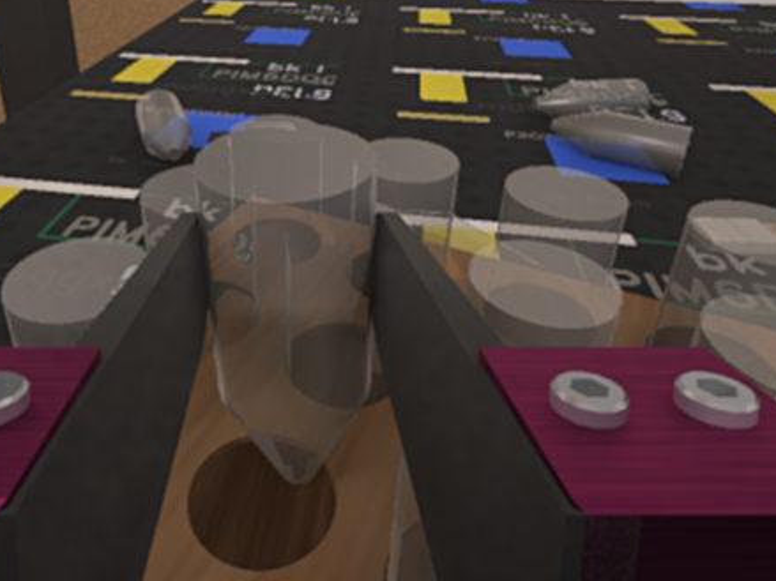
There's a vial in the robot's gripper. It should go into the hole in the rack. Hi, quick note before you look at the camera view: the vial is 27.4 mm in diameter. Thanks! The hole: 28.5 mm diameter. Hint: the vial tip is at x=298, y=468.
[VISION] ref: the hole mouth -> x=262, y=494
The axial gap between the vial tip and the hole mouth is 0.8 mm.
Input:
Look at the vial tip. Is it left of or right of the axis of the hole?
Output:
right
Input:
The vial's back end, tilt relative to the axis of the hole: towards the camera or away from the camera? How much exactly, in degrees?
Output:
0°
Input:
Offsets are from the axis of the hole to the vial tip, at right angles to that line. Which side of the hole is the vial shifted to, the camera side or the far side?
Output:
The far side, 5.0 mm.
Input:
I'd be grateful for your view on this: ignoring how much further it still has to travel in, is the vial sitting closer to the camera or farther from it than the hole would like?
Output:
farther
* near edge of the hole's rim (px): x=260, y=571
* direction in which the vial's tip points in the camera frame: [0.04, 0.90, 0.43]
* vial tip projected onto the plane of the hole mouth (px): x=298, y=471
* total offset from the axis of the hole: 8.7 mm
